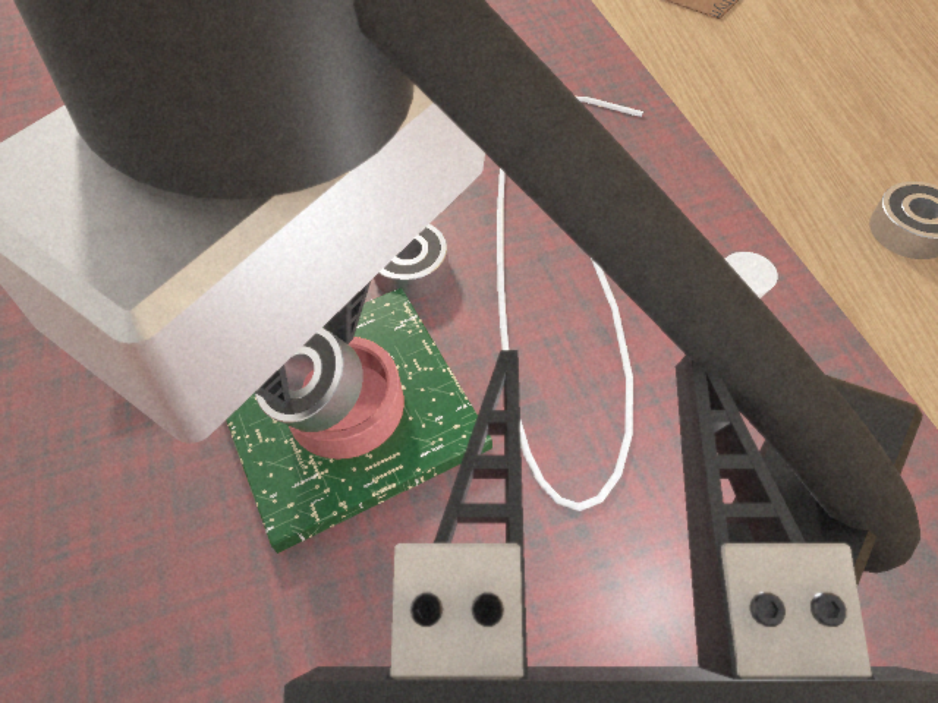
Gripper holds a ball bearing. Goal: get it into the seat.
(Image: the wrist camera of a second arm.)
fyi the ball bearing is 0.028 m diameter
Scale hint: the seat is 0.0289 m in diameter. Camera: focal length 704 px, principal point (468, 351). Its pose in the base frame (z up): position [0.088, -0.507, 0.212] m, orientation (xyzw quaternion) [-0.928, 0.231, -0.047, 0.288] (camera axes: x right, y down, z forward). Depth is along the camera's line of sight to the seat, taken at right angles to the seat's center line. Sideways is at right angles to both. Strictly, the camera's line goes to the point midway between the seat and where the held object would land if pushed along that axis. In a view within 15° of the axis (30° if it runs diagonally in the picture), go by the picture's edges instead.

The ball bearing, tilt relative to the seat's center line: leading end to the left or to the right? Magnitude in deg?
Right, 21°
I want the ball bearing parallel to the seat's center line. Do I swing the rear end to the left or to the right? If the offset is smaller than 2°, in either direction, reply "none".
Right
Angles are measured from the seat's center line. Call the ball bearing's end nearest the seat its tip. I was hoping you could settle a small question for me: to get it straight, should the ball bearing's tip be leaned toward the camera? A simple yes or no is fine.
Yes
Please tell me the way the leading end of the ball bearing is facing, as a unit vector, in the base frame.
[0.36, 0.04, -0.93]
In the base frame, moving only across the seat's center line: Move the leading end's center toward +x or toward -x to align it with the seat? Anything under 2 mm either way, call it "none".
+x
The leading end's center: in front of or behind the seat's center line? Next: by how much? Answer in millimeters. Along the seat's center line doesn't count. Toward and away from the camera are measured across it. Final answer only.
In front, 1.7 mm
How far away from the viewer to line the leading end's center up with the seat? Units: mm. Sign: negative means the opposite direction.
1.7
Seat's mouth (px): (337, 385)
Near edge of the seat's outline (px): (354, 424)
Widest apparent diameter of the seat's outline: 99 px
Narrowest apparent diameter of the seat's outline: 81 px
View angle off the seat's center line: 34°
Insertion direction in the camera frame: [0.05, 0.56, 0.83]
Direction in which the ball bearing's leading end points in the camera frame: [0.35, 0.35, 0.87]
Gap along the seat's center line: 6.7 mm
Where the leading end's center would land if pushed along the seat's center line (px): (324, 396)
